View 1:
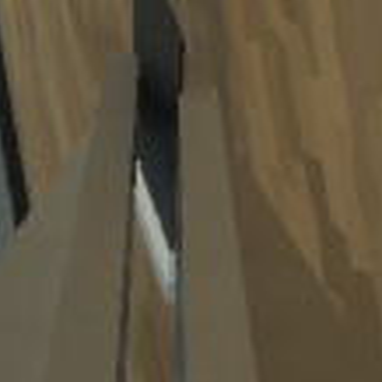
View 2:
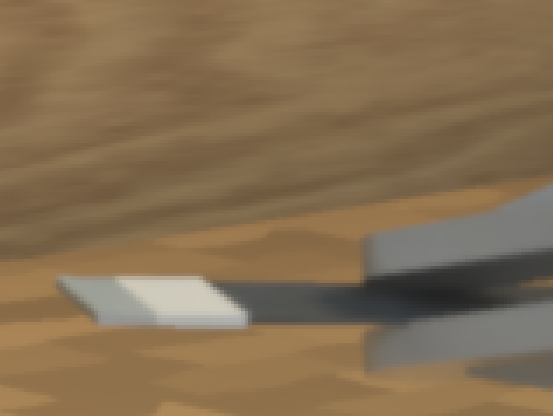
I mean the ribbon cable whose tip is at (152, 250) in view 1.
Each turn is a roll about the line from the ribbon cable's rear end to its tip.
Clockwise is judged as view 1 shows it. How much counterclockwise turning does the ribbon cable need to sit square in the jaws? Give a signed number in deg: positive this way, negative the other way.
-19

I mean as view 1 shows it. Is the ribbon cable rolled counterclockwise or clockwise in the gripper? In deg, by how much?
Counterclockwise, 19°

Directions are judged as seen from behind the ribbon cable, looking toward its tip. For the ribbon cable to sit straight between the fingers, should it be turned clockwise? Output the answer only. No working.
Yes

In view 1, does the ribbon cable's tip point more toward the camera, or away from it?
Away

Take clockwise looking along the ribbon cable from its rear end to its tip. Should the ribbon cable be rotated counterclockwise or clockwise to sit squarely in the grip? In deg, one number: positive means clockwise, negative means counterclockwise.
19
